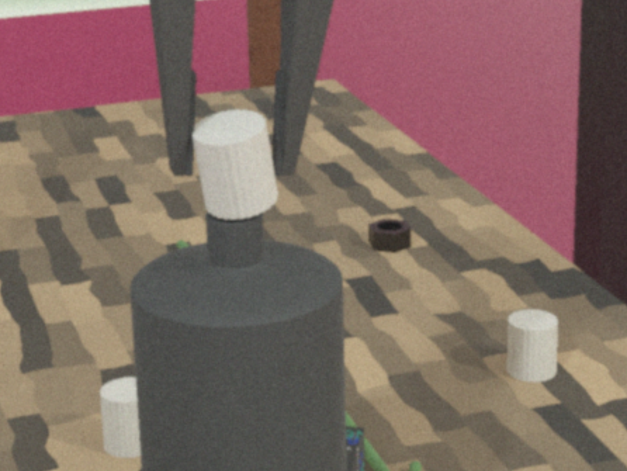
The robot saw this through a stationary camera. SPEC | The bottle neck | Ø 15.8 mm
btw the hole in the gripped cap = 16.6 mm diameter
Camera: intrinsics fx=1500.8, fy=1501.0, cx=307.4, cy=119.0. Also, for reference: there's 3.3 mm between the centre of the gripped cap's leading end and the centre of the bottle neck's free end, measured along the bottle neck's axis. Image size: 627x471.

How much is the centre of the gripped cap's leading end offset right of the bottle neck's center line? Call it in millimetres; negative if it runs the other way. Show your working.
Leading end at (241, 200), bottle neck at (233, 213)
Gap along the axis ≈ 3.3 mm
Pushed straight on, it lands at (242, 211)
Its miss has a component of 8.2 px right
Scale that way ≈ 3.63 px/mm
Offset = 8.2 / 3.63 = 2.3 mm
=> 2.3
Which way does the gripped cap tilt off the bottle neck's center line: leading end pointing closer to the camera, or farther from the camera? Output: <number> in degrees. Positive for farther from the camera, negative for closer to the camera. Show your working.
Leading end at (241, 200)
20 mm back along its center line: (230, 136)
If it were straight, that would be at (239, 131)
The difference has a component of 3.7 px closer to the camera
At about 1.13 px/mm, that's 3.7 / 1.13 = 3.3 mm
Its back end leans asin(3.3 / 20) = 9° that way, so its leading end points farther from the camera
=> 9
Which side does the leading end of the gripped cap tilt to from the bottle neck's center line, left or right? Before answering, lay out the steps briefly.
Leading end at (241, 200)
20 mm back along its center line: (230, 136)
If it were straight, that would be at (239, 131)
The difference has a component of 8.8 px left
At about 3.7 px/mm, that's 8.8 / 3.7 = 2.4 mm
Its back end leans asin(2.4 / 20) = 7° that way, so its leading end points right
=> Right
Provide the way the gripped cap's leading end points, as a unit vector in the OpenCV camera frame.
[0.13, 0.88, 0.45]
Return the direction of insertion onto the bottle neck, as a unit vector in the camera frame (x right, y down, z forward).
[0.02, 0.95, 0.30]
